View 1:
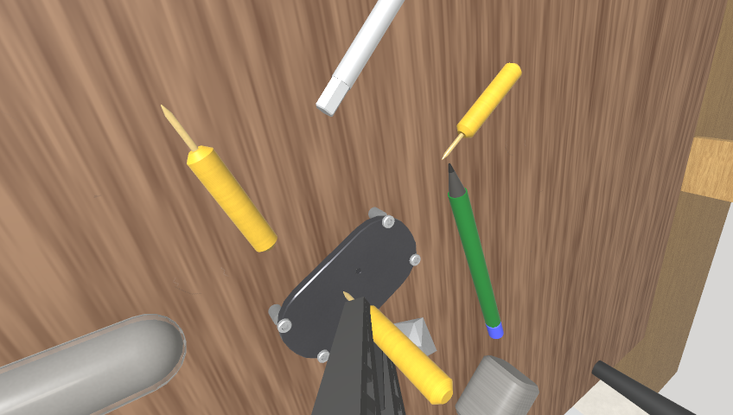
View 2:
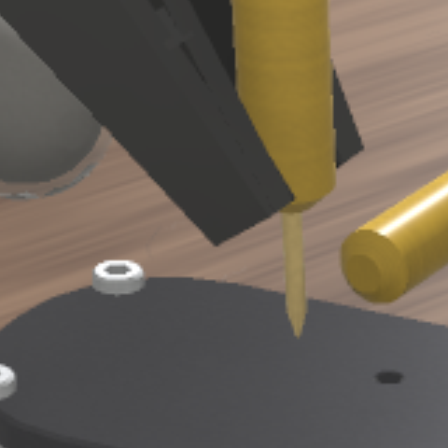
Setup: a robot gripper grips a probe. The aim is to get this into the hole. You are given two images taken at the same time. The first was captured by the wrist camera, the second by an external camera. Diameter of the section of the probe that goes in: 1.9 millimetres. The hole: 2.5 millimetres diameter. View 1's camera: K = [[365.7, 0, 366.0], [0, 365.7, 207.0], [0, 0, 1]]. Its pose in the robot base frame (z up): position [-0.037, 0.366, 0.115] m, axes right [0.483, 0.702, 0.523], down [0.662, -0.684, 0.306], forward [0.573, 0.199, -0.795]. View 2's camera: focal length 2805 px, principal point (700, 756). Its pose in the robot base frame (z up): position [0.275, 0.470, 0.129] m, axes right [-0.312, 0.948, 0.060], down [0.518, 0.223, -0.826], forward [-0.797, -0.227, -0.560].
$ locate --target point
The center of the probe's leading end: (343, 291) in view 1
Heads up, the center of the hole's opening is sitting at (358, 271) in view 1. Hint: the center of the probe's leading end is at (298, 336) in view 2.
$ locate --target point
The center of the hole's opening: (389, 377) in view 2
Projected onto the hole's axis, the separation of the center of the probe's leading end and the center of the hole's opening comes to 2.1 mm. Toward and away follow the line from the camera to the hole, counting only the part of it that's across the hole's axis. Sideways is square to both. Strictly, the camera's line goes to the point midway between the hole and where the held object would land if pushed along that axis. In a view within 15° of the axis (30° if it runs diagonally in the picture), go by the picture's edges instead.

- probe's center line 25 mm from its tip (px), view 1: (383, 332)
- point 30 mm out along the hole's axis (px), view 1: (406, 313)
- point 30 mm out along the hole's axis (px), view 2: (388, 68)
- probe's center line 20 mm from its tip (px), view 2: (287, 141)
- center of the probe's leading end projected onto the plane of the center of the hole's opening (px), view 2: (298, 357)
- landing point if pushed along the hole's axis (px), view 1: (340, 288)
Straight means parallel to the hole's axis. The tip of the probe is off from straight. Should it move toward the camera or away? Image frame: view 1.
away
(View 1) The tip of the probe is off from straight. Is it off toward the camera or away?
toward
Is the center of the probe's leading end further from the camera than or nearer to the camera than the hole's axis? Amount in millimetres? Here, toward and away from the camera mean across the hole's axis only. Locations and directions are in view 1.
0.7 mm nearer
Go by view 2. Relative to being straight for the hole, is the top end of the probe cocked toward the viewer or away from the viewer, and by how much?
Toward the viewer, 4°
